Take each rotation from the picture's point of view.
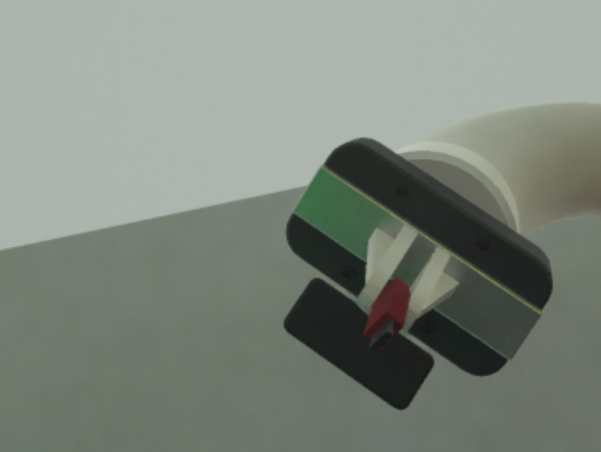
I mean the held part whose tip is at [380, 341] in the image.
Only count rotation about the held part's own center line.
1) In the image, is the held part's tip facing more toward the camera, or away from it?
toward
